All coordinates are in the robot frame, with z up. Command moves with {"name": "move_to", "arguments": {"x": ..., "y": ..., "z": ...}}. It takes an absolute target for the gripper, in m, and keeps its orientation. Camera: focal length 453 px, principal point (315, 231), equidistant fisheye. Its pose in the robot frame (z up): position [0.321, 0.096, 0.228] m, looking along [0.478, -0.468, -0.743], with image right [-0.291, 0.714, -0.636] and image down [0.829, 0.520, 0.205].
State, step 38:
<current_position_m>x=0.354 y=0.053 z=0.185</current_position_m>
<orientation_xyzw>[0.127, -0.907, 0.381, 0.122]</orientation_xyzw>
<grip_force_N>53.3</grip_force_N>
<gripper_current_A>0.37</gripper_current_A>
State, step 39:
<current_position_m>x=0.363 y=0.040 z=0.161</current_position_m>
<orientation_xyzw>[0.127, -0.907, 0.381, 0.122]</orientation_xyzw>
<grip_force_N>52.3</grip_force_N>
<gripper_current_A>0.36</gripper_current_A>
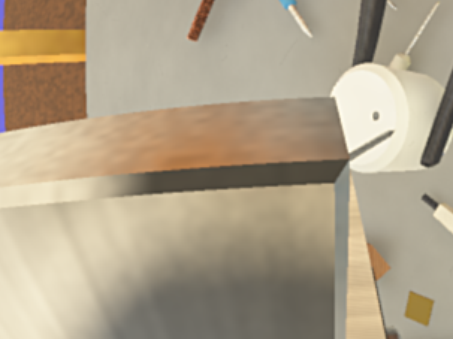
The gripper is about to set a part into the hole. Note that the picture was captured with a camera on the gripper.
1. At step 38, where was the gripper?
x=0.354 y=0.053 z=0.185
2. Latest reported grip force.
52.3 N
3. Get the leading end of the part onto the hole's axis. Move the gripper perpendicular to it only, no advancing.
{"name": "move_to", "arguments": {"x": 0.363, "y": 0.031, "z": 0.159}}
